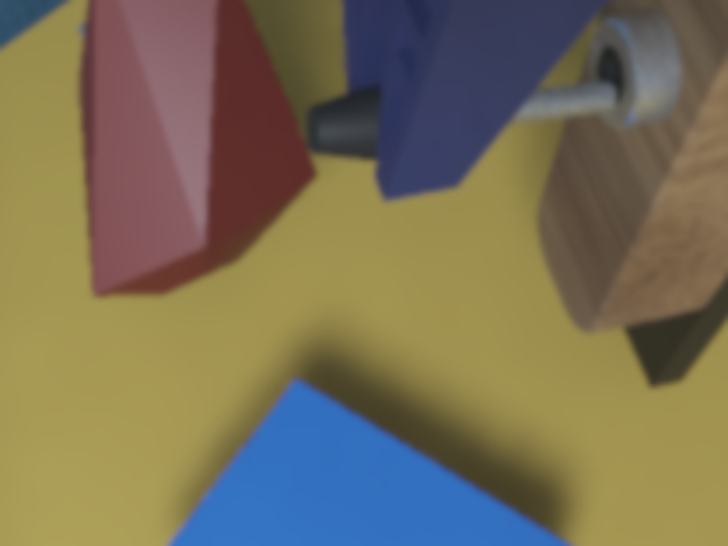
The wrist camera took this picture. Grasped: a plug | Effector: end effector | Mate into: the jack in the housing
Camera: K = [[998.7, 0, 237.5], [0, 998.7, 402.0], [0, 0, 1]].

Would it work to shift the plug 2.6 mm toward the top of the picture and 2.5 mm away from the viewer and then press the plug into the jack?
Not yet. Tilt the plug's tail end 6° toward the bottom of the picture and 7° away from the viewer, pivoting on its leading end. Then make that move, and guide it straight in.

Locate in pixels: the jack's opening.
[610, 75]

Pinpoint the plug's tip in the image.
[611, 96]

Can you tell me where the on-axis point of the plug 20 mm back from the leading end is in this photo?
[469, 112]

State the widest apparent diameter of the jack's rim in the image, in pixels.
36 px

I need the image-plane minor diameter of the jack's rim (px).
16 px

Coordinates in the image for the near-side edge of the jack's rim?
[618, 73]

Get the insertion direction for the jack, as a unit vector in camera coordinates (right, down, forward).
[0.97, -0.23, 0.02]

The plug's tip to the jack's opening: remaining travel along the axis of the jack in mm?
1.5 mm

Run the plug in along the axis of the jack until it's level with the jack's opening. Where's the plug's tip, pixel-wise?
[621, 94]

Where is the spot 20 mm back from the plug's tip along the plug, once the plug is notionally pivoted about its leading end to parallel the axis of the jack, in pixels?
[465, 130]
